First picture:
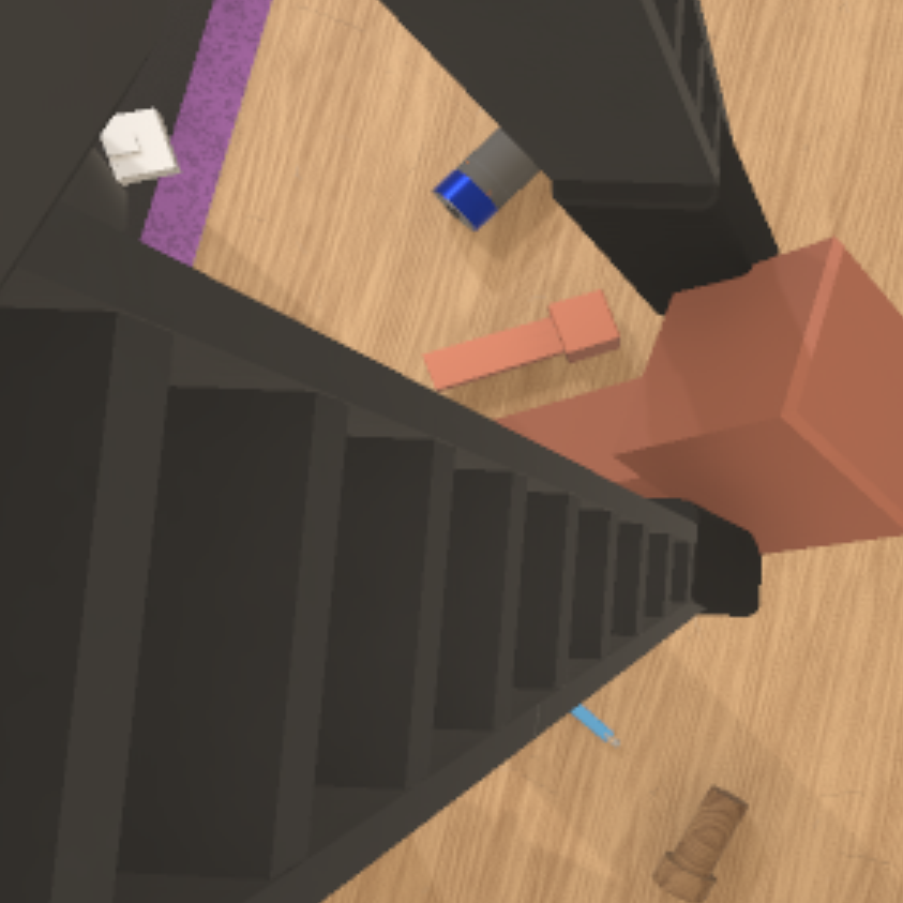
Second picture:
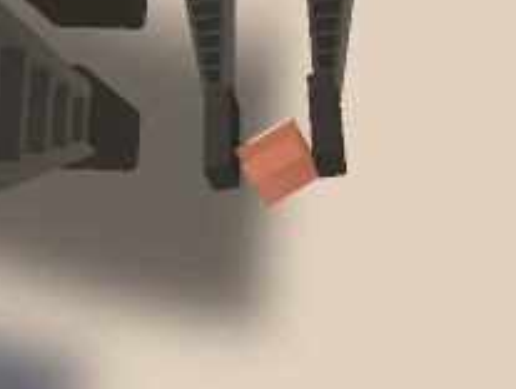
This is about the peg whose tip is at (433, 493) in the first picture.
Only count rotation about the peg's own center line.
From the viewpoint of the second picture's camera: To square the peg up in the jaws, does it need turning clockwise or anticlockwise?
Clockwise

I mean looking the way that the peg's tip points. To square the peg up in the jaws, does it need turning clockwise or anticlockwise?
Anticlockwise
